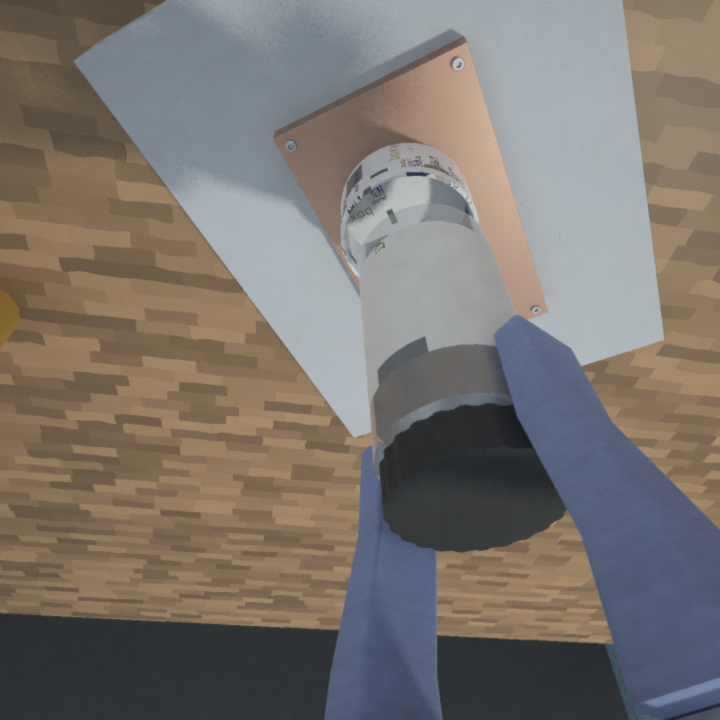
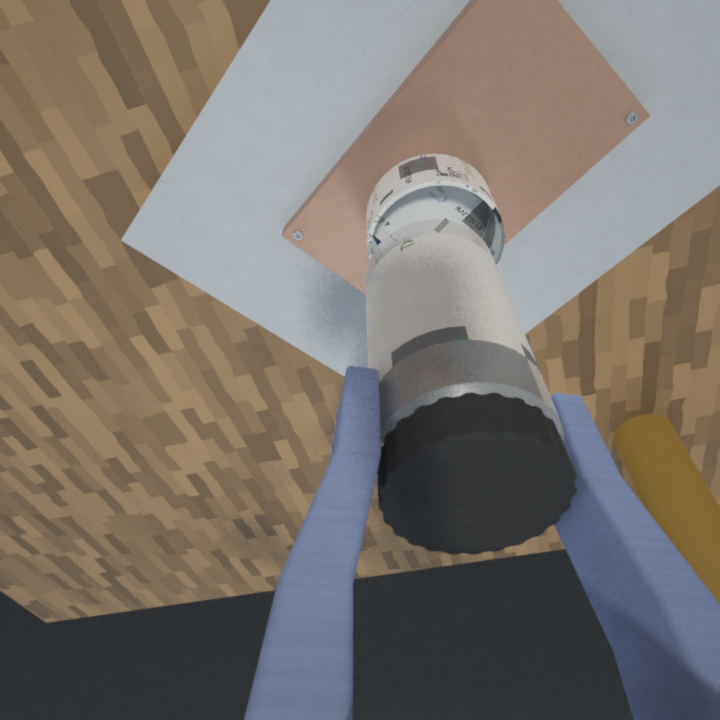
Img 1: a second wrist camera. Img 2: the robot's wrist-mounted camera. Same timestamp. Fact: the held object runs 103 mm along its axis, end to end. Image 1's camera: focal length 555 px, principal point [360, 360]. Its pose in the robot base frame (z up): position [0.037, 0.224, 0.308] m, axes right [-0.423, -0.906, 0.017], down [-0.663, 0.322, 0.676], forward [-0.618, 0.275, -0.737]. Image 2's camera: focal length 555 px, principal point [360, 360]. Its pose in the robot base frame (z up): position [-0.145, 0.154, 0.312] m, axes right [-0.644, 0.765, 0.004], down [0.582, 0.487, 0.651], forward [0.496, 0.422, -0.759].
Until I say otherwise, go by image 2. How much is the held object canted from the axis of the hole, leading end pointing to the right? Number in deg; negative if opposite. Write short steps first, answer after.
Leading end at [428, 276]
50 mm back along its center line: [446, 358]
If it were straight, that would be at [444, 362]
The difference has a component of 2.6 px to the right
At about 3.26 px/mm, that's 2.6 / 3.26 = 0.8 mm
Its back end leans asin(0.8 / 50) = 1° that way, so its leading end points to the left
=> -1

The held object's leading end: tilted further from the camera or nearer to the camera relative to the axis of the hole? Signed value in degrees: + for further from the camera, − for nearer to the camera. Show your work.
Leading end at [428, 276]
50 mm back along its center line: [446, 358]
If it were straight, that would be at [444, 362]
The difference has a component of 4.1 px nearer to the camera
At about 2.41 px/mm, that's 4.1 / 2.41 = 1.7 mm
Its back end leans asin(1.7 / 50) = 2° that way, so its leading end points further from the camera
=> 2

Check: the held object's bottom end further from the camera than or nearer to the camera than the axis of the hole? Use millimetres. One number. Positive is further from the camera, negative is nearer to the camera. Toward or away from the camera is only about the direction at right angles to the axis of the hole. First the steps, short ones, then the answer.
Image 2: leading end at [428, 276], hole at [435, 247]
Image 1: leading end at [422, 260], hole at [409, 239]
Let g be the gap along the axis, d the offset away from image 2's camera, and s the offset to the right in image 2
s ≈ -4.8 mm
In image 2 it looks 10.0 mm out along the axis: 0.5 g + 0.86 d + 0.02 s = 10.0
In image 1 it looks 8.6 mm out along the axis: 0.51 g - 0.32 d + 0.8 s = 8.6
Solving: g = 23.3 mm, d = -1.8 mm
=> -1.8
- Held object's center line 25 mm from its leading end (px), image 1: [432, 302]
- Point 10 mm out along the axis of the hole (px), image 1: [412, 252]
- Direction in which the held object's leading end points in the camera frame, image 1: [-0.05, -0.69, 0.72]
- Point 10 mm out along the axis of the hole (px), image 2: [438, 260]
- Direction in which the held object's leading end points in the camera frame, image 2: [-0.01, -0.62, 0.78]
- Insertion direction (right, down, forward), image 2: [0.00, -0.65, 0.76]
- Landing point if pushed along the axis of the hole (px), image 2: [423, 246]
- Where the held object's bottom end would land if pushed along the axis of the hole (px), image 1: [417, 229]

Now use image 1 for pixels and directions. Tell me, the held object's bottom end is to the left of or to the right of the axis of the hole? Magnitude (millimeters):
Right, 3.5 mm

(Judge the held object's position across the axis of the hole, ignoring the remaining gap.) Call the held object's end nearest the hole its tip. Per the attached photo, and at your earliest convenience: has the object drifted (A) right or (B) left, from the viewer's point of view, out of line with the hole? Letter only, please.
A

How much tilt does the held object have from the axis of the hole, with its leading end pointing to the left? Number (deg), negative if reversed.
1
